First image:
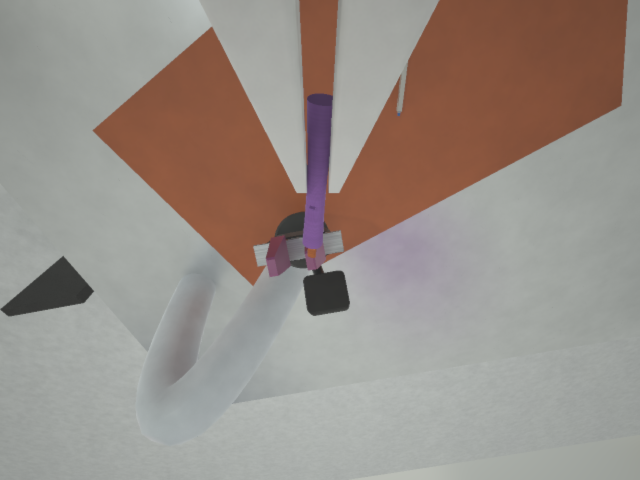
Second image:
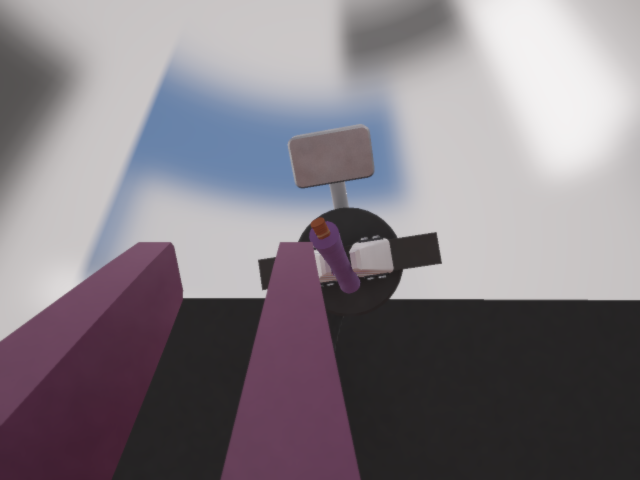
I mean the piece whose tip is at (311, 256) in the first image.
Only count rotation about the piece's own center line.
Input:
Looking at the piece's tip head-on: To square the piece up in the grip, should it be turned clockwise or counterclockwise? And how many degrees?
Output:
17° clockwise
